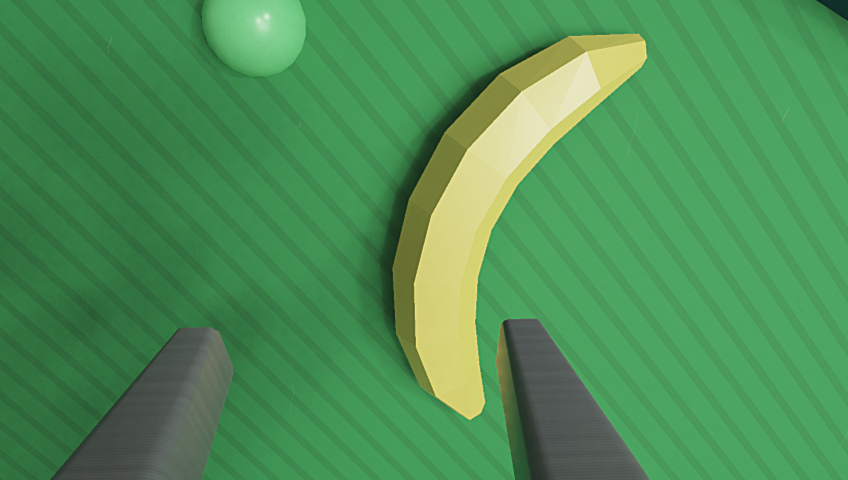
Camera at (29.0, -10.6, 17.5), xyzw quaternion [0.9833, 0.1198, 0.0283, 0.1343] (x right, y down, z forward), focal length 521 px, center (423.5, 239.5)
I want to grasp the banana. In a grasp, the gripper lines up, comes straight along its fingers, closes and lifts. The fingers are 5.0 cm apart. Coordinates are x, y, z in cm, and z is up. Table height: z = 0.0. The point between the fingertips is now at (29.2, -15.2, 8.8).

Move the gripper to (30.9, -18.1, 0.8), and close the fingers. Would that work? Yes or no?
Yes

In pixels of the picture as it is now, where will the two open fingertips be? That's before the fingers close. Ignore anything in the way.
(341, 326) and (484, 322)

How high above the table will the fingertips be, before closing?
0.8 cm

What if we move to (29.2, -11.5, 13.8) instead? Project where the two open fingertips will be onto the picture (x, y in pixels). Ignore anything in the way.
(61, 233) and (746, 217)

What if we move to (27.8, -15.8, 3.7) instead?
(235, 271) and (415, 266)

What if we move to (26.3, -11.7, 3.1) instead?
(207, 112) and (395, 108)

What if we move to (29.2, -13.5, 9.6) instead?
(223, 279) and (536, 271)
